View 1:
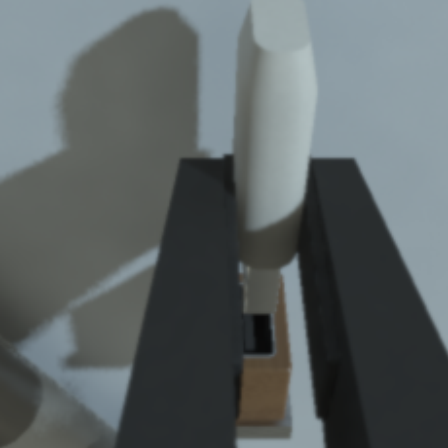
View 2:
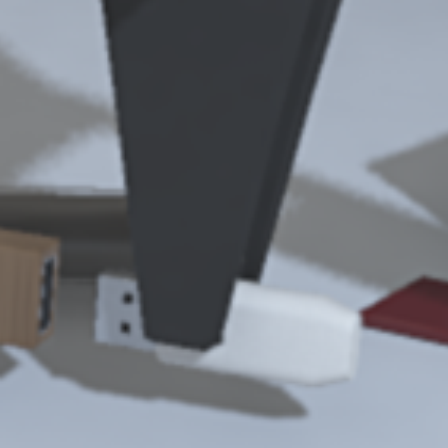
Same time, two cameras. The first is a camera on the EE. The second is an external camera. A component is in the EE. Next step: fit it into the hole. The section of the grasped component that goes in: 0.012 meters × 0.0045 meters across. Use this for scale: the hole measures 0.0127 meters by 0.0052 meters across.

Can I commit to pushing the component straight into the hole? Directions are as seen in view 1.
Yes. It's lined up and straight, so slide it straight in.

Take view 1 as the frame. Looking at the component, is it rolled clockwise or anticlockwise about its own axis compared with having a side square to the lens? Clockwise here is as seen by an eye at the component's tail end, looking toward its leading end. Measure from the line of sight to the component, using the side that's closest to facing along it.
anticlockwise
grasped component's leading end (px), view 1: (257, 279)
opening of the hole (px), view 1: (254, 318)
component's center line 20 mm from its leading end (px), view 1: (265, 185)
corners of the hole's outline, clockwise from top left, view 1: (236, 284), (268, 284), (274, 355), (239, 355)
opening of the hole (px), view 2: (46, 294)
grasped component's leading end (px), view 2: (100, 304)
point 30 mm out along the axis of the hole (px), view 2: (210, 322)
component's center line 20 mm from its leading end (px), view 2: (209, 322)
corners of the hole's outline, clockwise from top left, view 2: (44, 263), (54, 255), (49, 325), (39, 333)
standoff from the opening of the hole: 9.8 mm
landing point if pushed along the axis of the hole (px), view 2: (46, 295)
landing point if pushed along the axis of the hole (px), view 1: (254, 317)

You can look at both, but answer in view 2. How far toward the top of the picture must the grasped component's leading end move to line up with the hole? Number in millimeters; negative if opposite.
0.1

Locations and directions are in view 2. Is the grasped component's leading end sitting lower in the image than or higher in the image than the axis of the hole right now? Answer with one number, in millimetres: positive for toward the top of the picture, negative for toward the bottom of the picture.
-0.1
